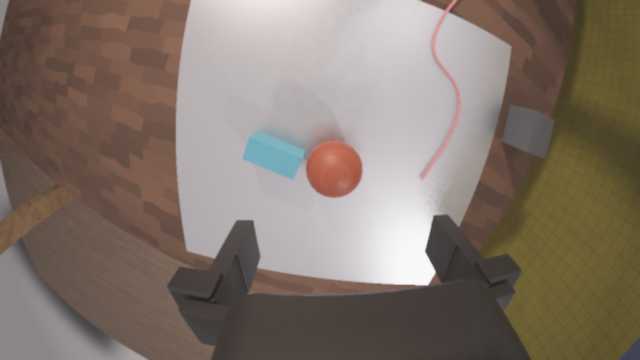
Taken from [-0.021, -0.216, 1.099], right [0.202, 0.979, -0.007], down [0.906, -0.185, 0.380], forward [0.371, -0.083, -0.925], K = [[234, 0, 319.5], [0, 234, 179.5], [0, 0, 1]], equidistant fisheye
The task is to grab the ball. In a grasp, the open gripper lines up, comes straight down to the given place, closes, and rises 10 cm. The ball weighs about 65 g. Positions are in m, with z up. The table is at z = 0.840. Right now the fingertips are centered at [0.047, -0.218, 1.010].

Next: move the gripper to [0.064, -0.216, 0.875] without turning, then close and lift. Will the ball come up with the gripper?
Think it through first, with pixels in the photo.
Open fingertips: [296, 173] and [378, 172]
Their height above the table: 0.035 m
Way in: clear.
The fingers overlap it by 0.024 m from their tips.
Width at the pads: 0.057 m
Once gripped, the pads press on it about 10° from head-on.
Weight: about 65 g
Center of mass: [334, 169], 0.001 m horizontally from the middle of where it's gripped
The pads can hold that.
Answer: Yes

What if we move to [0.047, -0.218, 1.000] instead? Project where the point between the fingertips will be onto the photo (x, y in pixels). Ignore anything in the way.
[344, 228]

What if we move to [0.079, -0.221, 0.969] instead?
[343, 241]
